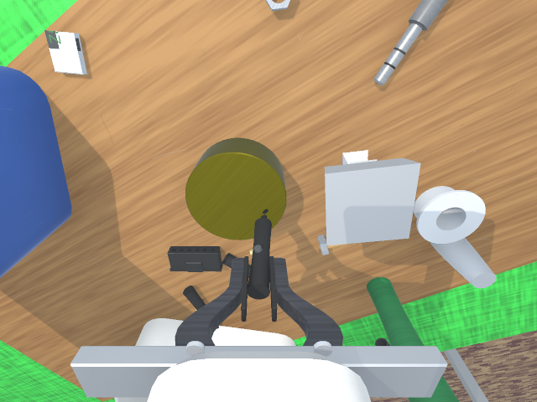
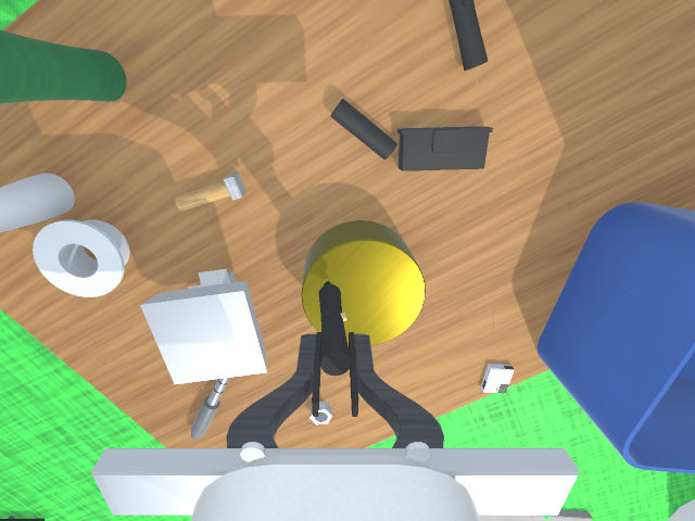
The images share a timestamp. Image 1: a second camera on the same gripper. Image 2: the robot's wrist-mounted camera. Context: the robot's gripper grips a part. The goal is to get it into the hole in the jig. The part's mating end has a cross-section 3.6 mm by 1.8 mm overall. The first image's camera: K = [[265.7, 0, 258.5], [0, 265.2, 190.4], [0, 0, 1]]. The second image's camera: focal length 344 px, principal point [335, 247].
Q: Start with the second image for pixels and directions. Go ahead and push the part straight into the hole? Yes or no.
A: No. Tilt the part's tail end 2.6 degrees farther from the camera, pivoting on its tip. Roll it 31.5 degrees counterclockwise, as seen from its tail end. Move the part 1 mm left and 1 mm farther from the camera. Then guide it straight in.

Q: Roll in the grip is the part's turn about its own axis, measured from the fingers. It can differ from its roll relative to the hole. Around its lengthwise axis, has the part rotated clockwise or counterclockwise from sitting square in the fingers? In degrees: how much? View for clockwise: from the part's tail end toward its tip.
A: Unclear from this view: probably between 3.0 degrees counterclockwise and 41.0 degrees counterclockwise. I'd look again from closer, or from another side.

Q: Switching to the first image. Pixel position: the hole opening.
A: [265, 211]

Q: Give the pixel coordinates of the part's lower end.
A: [263, 216]

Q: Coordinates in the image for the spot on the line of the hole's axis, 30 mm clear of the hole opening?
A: [265, 244]

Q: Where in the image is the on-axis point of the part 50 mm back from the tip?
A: [258, 285]

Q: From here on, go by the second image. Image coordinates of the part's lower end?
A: [329, 285]

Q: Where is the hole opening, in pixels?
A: [326, 284]

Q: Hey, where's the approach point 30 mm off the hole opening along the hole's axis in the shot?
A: [327, 322]

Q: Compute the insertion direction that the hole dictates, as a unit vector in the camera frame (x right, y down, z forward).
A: [-0.03, -0.40, 0.92]

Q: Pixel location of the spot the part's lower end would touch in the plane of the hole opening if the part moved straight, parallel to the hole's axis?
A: [329, 282]

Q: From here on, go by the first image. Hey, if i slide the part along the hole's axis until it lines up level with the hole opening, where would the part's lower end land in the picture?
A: [263, 213]

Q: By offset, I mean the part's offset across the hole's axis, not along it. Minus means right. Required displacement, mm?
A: -1 mm

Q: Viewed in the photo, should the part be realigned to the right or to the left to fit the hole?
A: Right
